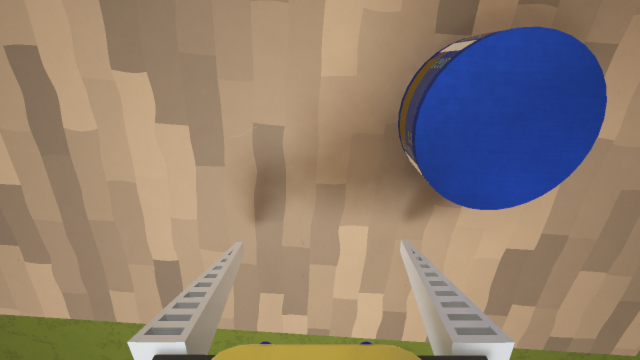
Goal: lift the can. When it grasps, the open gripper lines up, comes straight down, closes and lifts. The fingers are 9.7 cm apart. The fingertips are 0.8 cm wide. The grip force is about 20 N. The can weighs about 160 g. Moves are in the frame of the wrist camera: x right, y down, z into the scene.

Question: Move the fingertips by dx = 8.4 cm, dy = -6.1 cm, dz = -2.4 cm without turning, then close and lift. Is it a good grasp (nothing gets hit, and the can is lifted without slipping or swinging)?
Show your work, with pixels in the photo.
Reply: Open fingertips: (387, 145) and (571, 141)
Their height above the table: 1.8 cm
Way in: clear.
The fingers overlap it by 1.7 cm from their tips.
Width at the pads: 8.3 cm
Once gripped, the pads press on it about 10° from head-on.
Weight: about 160 g
Center of mass: (487, 122), 1.1 cm horizontally from the middle of where it's gripped
The pads can hold that.
Answer: Yes.

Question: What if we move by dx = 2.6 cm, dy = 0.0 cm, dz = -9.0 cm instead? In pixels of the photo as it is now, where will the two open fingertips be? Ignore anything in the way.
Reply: (250, 316) and (574, 315)

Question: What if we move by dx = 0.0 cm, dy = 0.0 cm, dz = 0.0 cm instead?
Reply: (244, 247) and (400, 245)

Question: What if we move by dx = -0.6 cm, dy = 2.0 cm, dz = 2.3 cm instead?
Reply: (244, 267) and (382, 266)

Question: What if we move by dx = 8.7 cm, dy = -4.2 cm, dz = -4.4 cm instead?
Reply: (404, 179) and (617, 175)

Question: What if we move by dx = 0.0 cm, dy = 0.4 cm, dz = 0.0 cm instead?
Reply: (243, 252) and (400, 251)
